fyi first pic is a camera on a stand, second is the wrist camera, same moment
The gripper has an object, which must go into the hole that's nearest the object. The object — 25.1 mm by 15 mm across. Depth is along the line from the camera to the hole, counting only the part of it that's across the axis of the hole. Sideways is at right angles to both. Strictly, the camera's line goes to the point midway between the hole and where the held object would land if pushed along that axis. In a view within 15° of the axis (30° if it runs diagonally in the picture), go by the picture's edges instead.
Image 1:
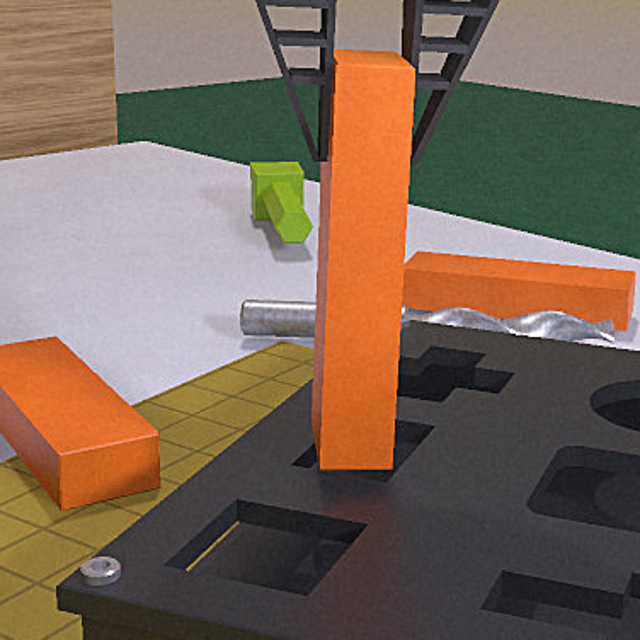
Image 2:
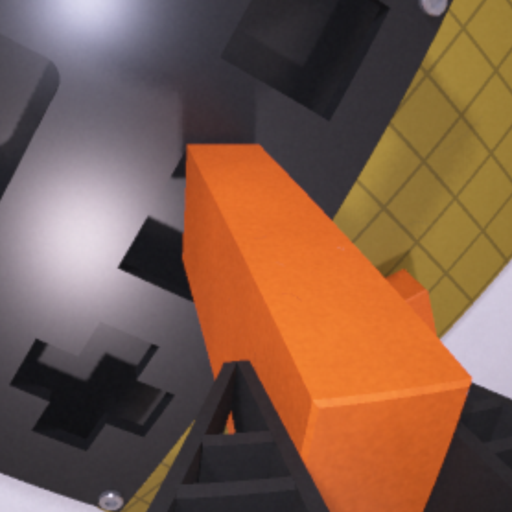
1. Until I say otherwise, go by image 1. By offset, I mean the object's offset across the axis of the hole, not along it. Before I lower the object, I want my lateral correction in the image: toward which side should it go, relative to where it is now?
The right.

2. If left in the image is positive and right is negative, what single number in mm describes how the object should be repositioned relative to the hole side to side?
-3.5 mm

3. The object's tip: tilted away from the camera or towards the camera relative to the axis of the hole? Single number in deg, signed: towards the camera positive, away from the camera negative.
0

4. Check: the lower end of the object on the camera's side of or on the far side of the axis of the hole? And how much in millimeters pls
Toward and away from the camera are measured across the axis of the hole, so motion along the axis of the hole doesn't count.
camera's side, 7.5 mm

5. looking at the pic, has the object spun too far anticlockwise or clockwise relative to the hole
anticlockwise

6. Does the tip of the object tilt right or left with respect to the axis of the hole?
left

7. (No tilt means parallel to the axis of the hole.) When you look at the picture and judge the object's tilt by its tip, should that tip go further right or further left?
The tip should go further right.

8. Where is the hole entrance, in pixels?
x=366, y=444

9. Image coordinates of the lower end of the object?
x=350, y=445

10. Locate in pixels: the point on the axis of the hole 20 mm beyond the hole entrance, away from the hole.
x=367, y=360

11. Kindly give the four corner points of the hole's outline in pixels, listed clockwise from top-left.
x=290, y=465, x=348, y=411, x=435, y=425, x=386, y=482

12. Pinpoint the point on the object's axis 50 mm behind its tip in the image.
x=360, y=220

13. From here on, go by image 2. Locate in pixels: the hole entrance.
x=196, y=228

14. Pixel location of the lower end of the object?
x=220, y=202

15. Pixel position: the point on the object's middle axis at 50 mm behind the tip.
x=282, y=324

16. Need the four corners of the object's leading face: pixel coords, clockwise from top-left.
x=189, y=146, x=256, y=146, x=248, y=253, x=184, y=255

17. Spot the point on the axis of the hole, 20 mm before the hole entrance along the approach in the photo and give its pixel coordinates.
x=213, y=268

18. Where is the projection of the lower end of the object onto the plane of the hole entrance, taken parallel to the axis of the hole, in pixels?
x=217, y=197

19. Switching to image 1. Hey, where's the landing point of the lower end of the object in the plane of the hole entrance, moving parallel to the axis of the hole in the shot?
x=349, y=459
